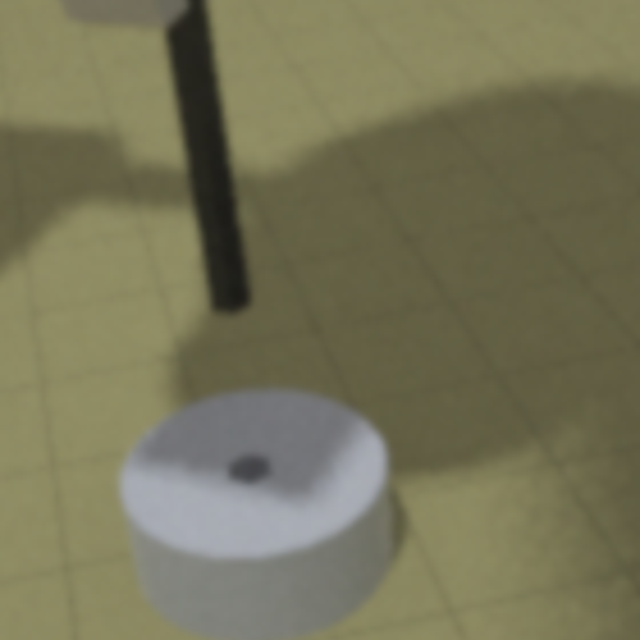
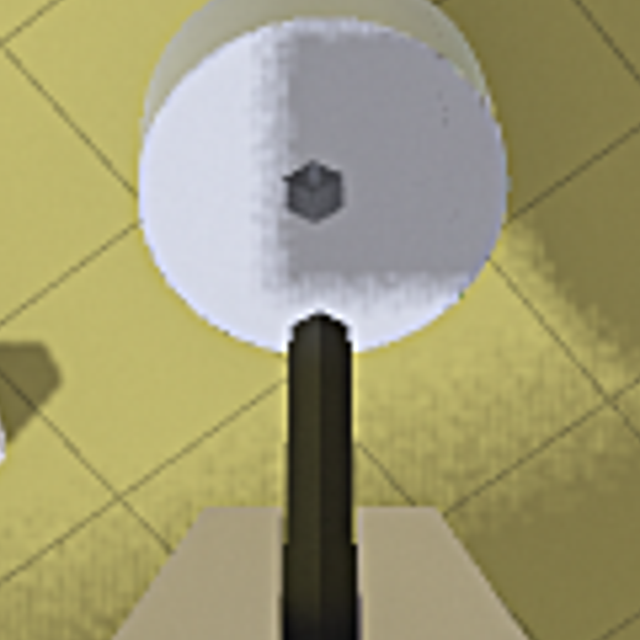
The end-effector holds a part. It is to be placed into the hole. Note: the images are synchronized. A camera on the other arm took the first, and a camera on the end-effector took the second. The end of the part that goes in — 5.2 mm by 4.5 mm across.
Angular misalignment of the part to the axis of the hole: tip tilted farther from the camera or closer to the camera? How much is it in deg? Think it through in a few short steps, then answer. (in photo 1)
If it were straight, the part would be seen about 59° from end-on
It's seen about 57° from end-on
Its rear end leans 59 - 57 = 2° closer to the camera, so its tip points farther from the camera
Final answer: Farther, 2 degrees
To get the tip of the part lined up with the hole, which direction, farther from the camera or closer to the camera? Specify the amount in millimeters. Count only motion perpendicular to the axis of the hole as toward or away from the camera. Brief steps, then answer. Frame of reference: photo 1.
Photo 1: tip at (231, 303), hole at (249, 469)
Photo 2: tip at (320, 339), hole at (314, 192)
Let g be the gap along the axis, d the offset away from photo 1's camera, and s the offset to the right in photo 1
s ≈ 0.5 mm
In photo 1 it looks 17.9 mm out along the axis: 0.79 g + 0.61 d = 17.9
In photo 2 it looks -0.7 mm across the axis (right is positive): 0.9 d + 0.44 s = -0.7
Solving: g = 23.4 mm, d = -1.0 mm
Final answer: Farther, 1.0 mm
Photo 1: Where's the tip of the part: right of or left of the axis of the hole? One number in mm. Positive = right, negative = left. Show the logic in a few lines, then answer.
Tip at (231, 303), hole at (249, 469)
Gap along the axis ≈ 23.5 mm
Pushed straight in, it lands at (253, 473)
Its miss has a component of 3.9 px right
Scale that way ≈ 8.49 px/mm
Offset = 3.9 / 8.49 = 0.5 mm
Final answer: +0.5
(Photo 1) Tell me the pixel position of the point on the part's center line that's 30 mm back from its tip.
(190, 45)
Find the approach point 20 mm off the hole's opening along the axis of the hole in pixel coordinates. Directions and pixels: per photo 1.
(230, 326)
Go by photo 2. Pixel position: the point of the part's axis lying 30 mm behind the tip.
(320, 578)
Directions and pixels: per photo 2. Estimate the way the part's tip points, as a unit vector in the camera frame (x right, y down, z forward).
[0.00, -0.31, 0.95]
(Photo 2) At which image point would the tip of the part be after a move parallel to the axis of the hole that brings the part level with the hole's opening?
(307, 202)
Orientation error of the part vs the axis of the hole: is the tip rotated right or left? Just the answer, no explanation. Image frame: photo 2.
Right
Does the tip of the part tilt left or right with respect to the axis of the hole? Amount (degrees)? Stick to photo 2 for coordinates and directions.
Right, 3 degrees
